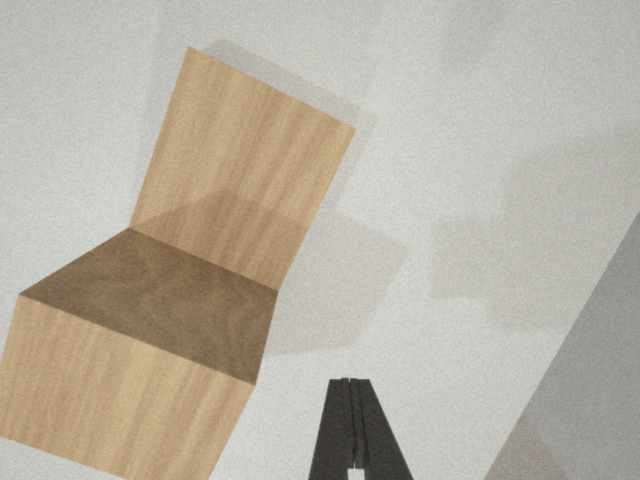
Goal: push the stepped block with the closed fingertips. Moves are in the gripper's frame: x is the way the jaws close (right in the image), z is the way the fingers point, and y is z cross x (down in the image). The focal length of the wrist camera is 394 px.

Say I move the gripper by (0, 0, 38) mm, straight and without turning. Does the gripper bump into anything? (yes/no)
no

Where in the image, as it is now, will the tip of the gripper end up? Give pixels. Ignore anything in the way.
(342, 323)

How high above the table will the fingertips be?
14 mm

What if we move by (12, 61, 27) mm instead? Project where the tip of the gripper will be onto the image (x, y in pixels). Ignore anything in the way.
(370, 469)

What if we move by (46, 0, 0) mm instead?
(506, 390)

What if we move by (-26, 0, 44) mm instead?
(277, 315)

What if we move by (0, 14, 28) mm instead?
(343, 368)

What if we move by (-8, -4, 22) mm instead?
(323, 336)

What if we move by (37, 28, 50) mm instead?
(425, 365)

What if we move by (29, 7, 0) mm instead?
(445, 409)
